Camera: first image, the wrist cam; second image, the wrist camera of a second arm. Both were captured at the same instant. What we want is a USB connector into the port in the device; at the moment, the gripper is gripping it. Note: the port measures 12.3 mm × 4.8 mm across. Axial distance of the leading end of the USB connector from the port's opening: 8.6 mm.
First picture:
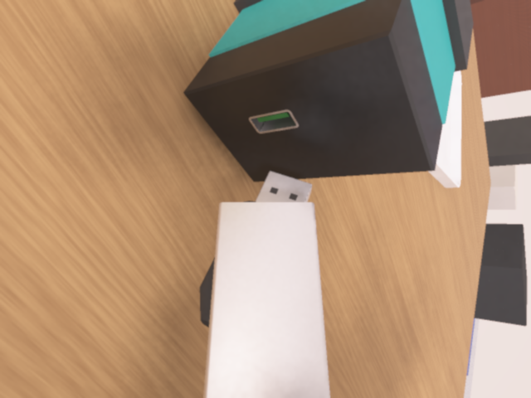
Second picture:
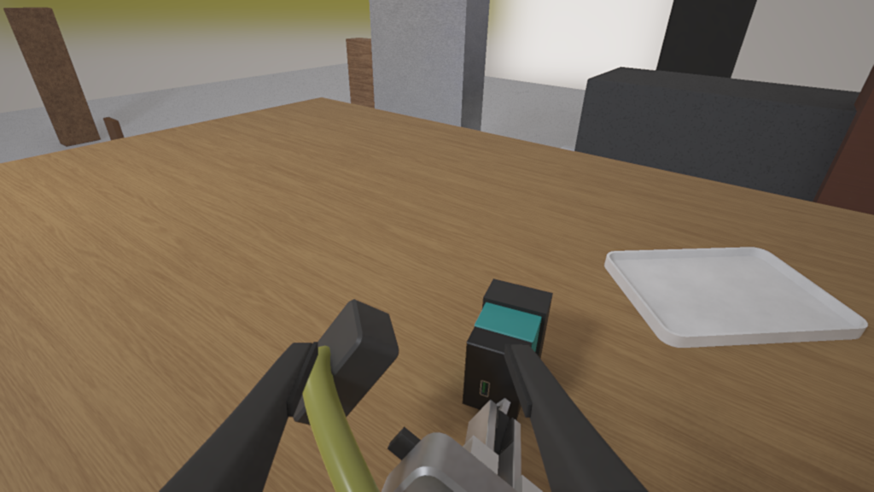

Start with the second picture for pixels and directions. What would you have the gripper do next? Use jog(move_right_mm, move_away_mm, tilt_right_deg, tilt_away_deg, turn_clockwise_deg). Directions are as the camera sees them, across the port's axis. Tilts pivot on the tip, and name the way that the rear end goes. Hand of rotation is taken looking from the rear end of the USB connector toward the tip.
jog(-13.6, 3.6, 0, 0, -32)
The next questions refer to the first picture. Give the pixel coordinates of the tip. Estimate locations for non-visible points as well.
[290, 181]
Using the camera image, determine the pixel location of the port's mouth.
[273, 122]
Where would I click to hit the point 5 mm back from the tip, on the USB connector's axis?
[284, 196]
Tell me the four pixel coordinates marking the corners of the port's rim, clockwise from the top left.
[250, 118], [288, 111], [297, 125], [259, 132]
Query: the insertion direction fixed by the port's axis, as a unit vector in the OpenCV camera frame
[0.36, -0.78, 0.50]
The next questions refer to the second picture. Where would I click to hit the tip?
[502, 404]
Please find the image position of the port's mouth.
[484, 388]
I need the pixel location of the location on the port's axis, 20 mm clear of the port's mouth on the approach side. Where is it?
[475, 412]
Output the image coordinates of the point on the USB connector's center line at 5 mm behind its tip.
[499, 410]
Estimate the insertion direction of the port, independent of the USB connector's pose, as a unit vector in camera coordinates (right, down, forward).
[0.38, -0.46, 0.80]
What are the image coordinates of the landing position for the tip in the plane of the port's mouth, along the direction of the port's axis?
[505, 394]
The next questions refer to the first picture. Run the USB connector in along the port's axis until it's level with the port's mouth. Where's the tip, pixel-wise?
[300, 158]
